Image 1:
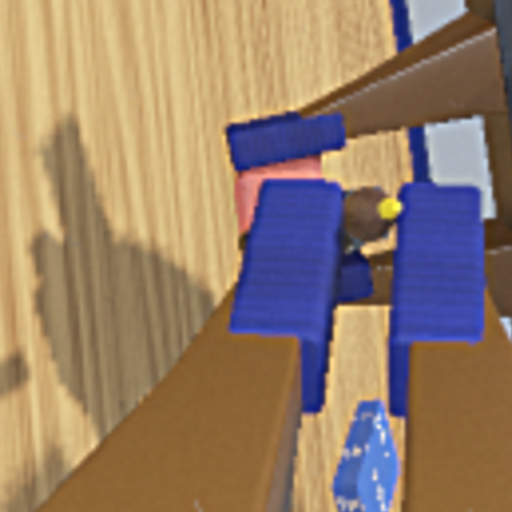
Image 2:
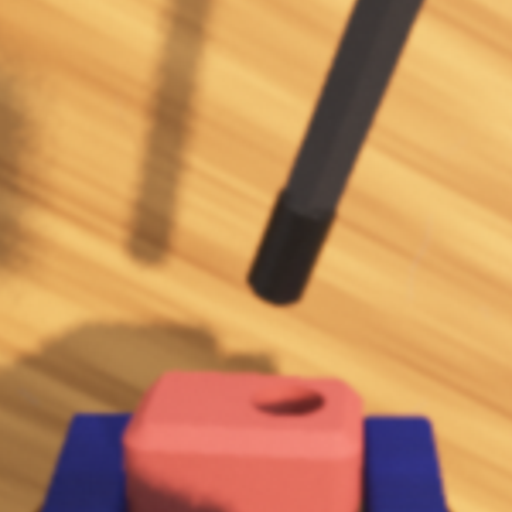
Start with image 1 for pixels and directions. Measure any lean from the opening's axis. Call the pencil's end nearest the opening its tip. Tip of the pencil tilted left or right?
Left
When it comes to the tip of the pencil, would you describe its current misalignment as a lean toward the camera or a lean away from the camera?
Away
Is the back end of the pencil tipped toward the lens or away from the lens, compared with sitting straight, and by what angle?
Toward the lens, 21°
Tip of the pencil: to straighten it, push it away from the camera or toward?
Toward
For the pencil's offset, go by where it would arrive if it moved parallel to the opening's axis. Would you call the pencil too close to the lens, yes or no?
No
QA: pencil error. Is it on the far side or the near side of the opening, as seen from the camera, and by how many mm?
Far side, 3.4 mm
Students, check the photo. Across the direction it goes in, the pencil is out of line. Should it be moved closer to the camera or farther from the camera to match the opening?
Closer
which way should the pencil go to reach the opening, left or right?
right
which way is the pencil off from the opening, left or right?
left
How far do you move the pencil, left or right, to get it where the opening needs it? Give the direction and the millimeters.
5.0 mm right
